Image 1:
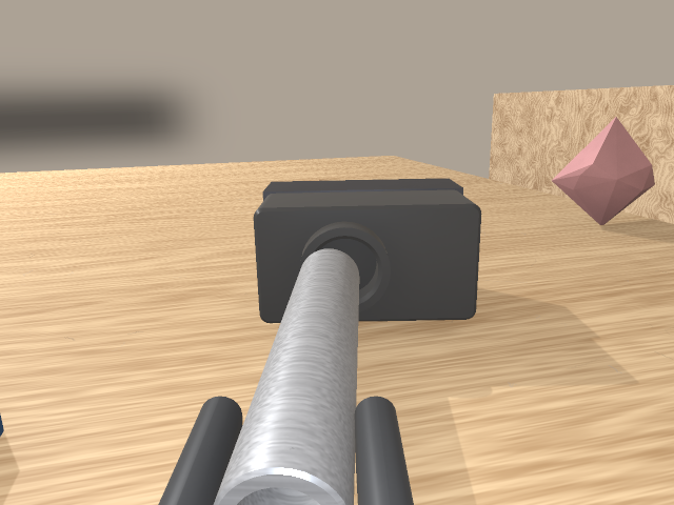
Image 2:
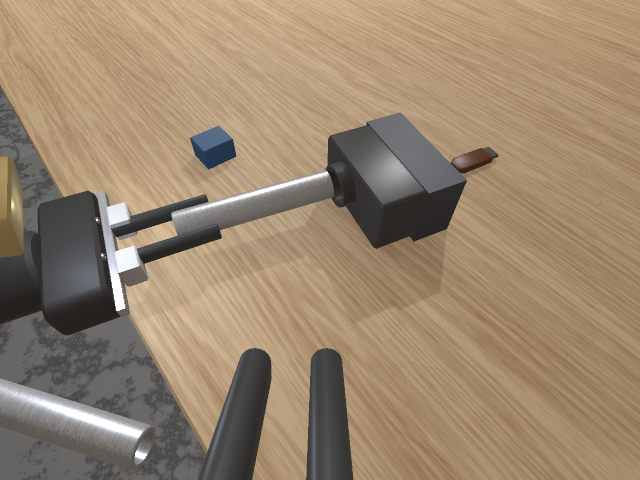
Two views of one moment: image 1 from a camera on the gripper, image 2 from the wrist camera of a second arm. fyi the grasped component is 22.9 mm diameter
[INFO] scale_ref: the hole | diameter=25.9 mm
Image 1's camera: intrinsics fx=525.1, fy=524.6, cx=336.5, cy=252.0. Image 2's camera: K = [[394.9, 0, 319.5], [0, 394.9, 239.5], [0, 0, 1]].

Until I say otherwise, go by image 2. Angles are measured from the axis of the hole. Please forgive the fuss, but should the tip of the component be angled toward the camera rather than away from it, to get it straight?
No

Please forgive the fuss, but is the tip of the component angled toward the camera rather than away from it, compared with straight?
Yes

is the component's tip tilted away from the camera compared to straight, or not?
no

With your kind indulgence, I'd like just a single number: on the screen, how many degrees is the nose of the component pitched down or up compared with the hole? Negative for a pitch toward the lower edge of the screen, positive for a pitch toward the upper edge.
-2°

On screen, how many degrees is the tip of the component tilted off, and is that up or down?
2°, down

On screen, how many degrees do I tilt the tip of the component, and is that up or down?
2°, up

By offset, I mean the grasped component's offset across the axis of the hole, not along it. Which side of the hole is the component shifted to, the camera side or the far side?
The far side, 5.0 mm.

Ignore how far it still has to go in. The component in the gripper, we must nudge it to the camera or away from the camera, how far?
To the camera, 5.0 mm.

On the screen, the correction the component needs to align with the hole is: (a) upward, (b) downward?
(b) downward

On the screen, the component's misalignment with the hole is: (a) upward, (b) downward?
(a) upward

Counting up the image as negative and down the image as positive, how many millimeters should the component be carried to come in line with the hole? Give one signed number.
+3.6 mm
